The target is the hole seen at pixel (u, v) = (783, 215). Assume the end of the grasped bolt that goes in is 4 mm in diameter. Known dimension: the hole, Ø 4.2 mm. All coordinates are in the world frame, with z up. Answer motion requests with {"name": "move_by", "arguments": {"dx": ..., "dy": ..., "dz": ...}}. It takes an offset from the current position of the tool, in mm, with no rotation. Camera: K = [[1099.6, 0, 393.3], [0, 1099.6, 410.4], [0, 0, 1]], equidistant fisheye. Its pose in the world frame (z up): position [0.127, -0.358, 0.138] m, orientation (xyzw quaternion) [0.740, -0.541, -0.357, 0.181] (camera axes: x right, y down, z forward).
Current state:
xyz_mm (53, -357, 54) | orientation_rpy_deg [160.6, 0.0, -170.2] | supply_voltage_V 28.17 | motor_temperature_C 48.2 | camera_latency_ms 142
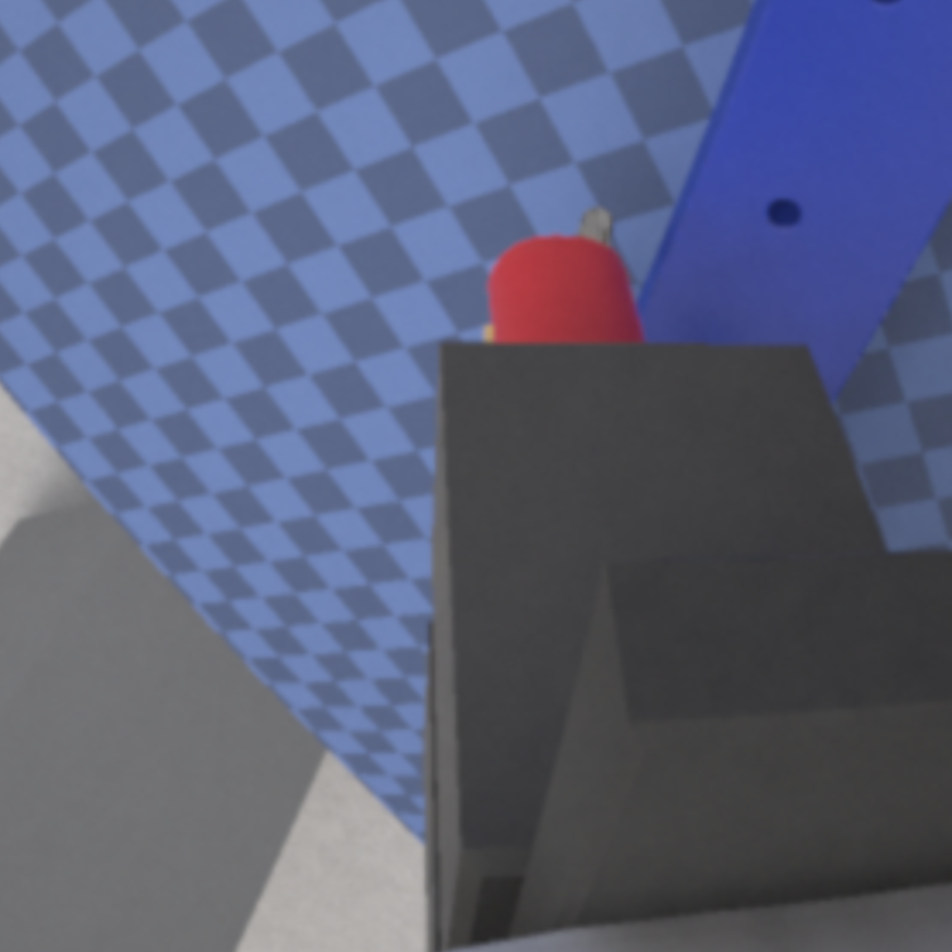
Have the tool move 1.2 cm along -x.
{"name": "move_by", "arguments": {"dx": -12, "dy": 0, "dz": 0}}
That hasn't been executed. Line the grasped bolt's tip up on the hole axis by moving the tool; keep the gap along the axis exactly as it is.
{"name": "move_by", "arguments": {"dx": 6, "dy": -21, "dz": 0}}
